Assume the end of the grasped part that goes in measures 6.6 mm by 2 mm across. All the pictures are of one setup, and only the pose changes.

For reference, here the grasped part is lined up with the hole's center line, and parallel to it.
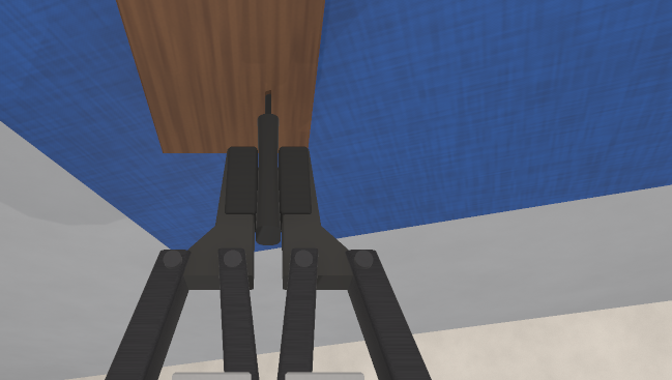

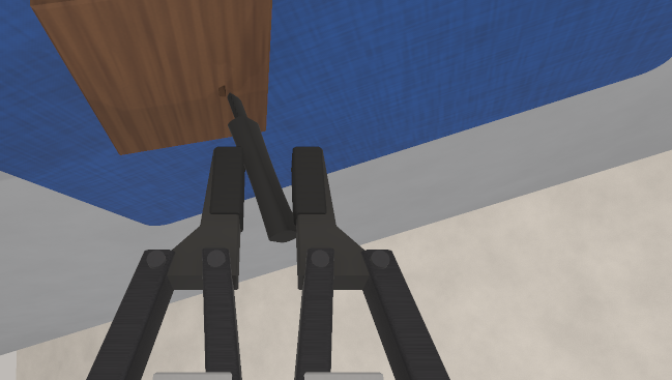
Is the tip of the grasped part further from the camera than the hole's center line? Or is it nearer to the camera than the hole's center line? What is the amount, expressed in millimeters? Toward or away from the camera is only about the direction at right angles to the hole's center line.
1 mm further
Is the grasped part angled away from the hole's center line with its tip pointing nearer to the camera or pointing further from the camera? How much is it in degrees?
2° further
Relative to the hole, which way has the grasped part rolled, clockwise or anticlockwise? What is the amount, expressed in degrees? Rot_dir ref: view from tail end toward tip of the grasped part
32° anticlockwise
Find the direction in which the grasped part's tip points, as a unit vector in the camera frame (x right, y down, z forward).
[-0.33, -0.83, 0.44]

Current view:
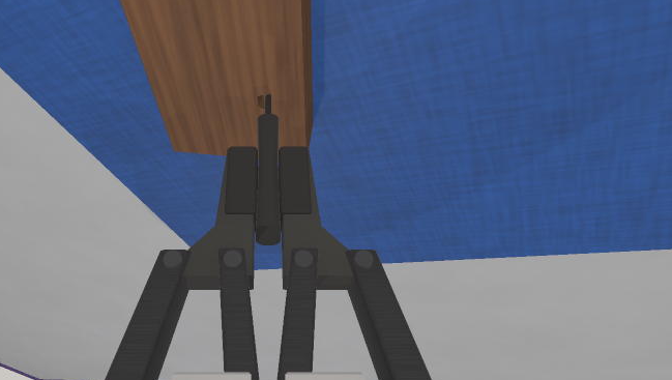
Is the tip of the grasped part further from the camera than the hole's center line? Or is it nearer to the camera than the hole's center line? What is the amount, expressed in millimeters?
9 mm nearer
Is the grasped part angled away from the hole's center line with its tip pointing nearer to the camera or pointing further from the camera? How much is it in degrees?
2° nearer
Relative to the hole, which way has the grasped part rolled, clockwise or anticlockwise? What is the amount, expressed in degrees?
5° clockwise
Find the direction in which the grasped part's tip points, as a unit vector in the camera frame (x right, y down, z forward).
[0.00, -0.81, 0.59]

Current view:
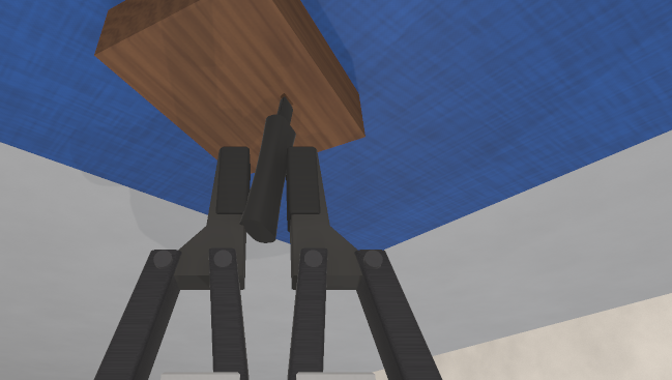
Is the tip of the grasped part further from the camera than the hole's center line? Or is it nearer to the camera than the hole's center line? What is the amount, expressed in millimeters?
0 mm
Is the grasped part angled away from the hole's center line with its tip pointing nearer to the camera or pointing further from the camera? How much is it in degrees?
4° further
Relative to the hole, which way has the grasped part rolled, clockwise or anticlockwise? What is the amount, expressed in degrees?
1° anticlockwise
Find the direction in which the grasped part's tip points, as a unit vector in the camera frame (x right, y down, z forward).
[0.18, -0.76, 0.62]

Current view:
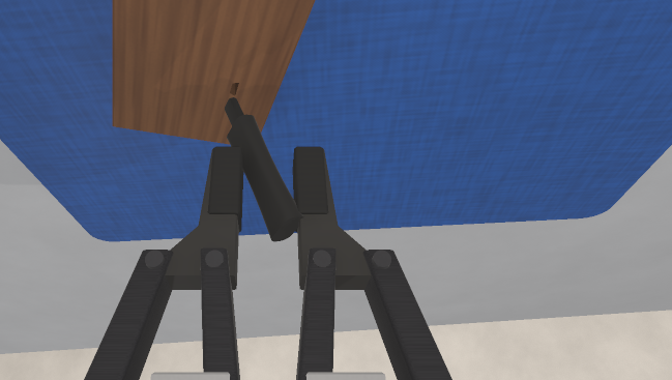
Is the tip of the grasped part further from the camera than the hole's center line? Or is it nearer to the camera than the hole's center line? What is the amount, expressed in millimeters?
4 mm nearer
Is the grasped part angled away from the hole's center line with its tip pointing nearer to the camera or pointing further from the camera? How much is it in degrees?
3° further
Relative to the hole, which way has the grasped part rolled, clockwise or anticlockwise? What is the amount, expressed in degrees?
13° clockwise
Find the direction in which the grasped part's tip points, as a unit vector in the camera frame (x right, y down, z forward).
[-0.37, -0.75, 0.55]

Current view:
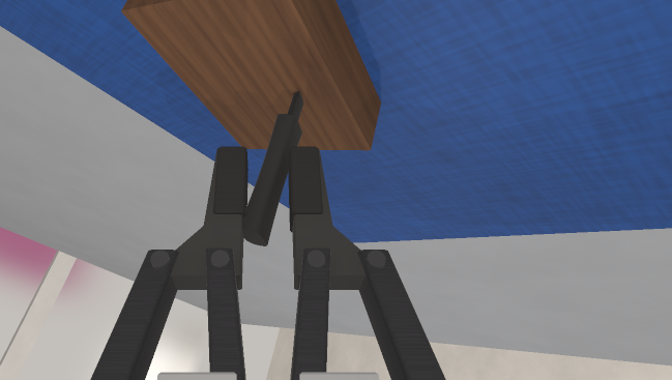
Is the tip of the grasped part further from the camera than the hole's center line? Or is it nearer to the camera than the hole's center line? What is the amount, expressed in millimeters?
3 mm nearer
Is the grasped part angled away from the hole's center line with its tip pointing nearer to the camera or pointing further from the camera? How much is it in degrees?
0°
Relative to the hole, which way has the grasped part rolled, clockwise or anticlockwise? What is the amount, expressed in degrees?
10° clockwise
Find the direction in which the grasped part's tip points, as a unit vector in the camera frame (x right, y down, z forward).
[0.29, -0.84, 0.45]

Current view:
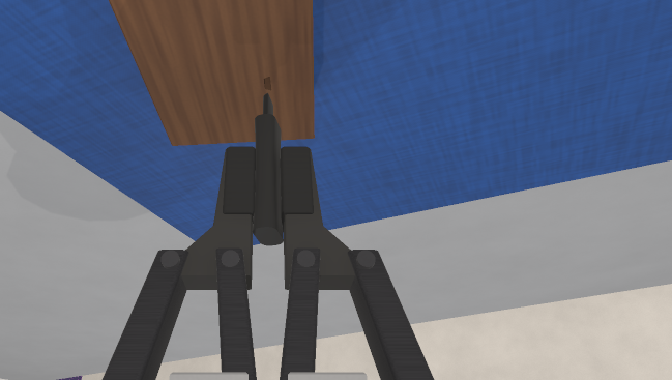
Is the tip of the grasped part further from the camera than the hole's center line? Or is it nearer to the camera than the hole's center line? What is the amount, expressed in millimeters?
2 mm further
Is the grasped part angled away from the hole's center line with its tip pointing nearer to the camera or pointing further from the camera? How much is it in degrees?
0°
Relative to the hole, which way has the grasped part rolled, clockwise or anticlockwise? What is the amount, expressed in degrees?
11° anticlockwise
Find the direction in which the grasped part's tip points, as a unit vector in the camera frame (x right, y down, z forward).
[0.00, -0.82, 0.58]

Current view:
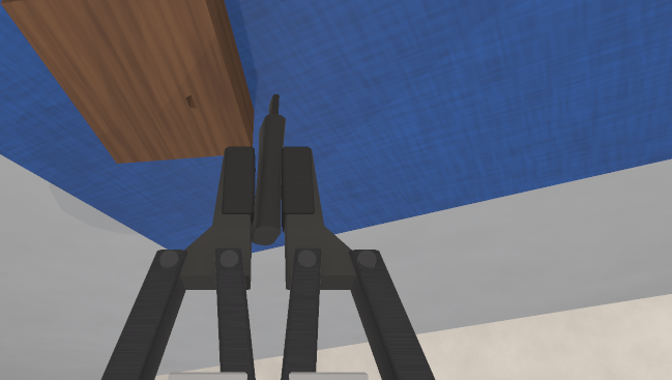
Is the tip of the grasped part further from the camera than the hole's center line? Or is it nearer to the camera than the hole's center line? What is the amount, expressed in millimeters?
8 mm nearer
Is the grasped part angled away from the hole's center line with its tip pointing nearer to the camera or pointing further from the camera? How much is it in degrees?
0°
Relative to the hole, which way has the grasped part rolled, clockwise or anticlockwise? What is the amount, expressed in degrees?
25° clockwise
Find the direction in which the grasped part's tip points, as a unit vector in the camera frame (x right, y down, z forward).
[0.05, -0.81, 0.59]
